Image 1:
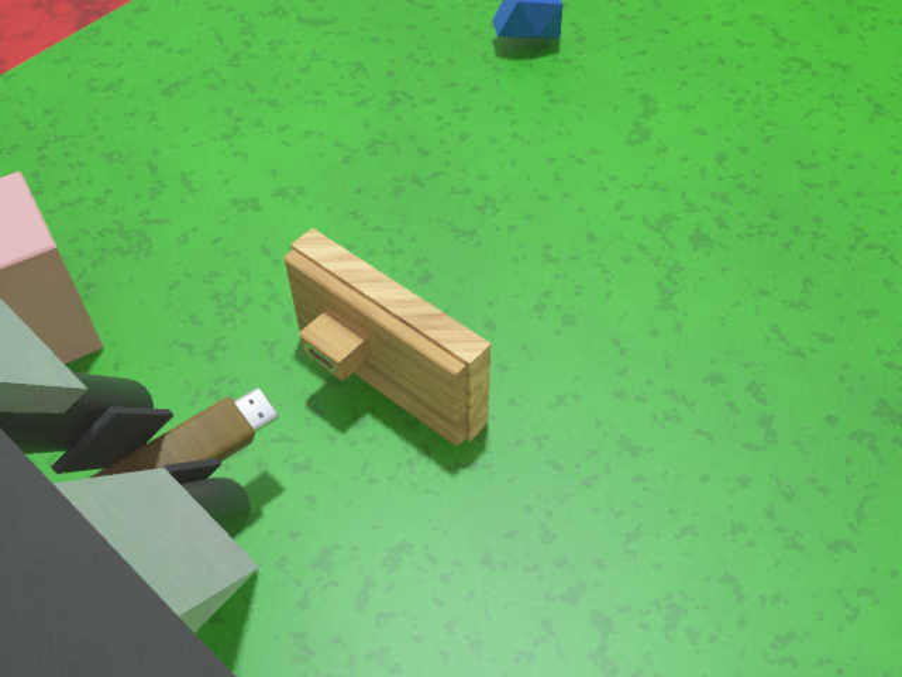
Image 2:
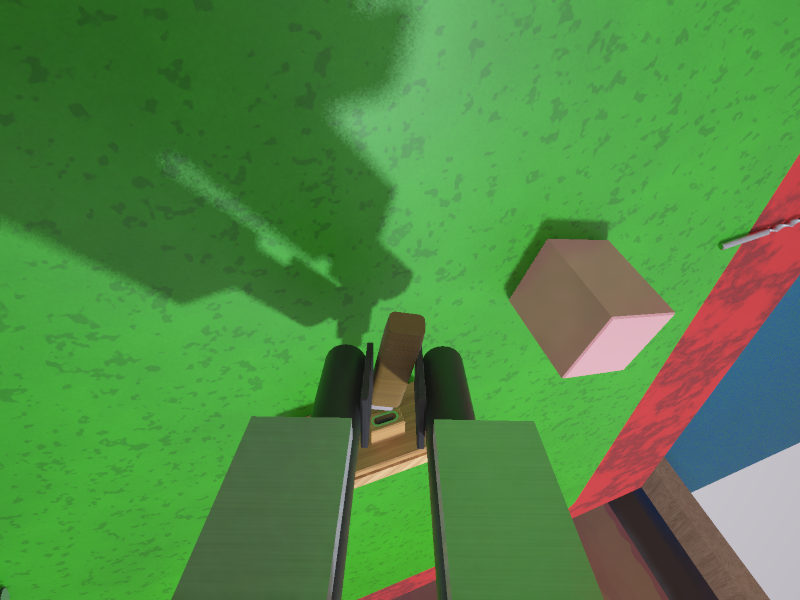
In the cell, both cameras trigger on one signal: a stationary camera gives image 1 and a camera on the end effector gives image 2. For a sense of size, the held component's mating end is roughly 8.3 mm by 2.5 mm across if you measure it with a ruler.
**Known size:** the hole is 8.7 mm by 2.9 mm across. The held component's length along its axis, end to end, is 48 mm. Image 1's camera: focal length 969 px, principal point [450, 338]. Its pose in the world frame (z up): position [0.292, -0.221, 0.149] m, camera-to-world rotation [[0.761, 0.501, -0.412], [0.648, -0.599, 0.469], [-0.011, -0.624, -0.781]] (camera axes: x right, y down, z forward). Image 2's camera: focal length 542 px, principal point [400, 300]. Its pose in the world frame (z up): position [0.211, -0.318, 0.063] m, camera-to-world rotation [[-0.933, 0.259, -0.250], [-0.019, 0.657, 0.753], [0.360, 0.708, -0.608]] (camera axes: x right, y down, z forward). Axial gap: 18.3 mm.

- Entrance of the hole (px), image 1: [320, 357]
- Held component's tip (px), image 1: [268, 402]
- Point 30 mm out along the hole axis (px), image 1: [222, 441]
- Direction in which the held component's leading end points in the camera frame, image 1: [0.74, -0.47, 0.47]
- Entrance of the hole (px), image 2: [384, 418]
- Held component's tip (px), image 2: [380, 406]
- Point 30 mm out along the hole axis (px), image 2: [384, 373]
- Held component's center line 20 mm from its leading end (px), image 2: [390, 376]
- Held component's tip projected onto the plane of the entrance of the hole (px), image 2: [381, 432]
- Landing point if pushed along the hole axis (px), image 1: [327, 352]
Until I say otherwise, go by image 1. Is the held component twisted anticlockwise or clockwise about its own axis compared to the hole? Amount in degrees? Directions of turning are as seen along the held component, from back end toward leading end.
Clockwise, 22°
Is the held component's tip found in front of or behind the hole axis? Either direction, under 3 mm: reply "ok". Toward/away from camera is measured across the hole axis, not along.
In front
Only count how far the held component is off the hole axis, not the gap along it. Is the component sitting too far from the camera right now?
No
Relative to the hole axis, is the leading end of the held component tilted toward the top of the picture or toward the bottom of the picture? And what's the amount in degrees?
Down, 9°
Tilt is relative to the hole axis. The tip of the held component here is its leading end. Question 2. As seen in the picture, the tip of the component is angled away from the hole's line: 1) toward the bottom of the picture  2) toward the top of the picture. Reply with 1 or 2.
1
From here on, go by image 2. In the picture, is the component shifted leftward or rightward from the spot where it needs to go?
It's shifted leftward.
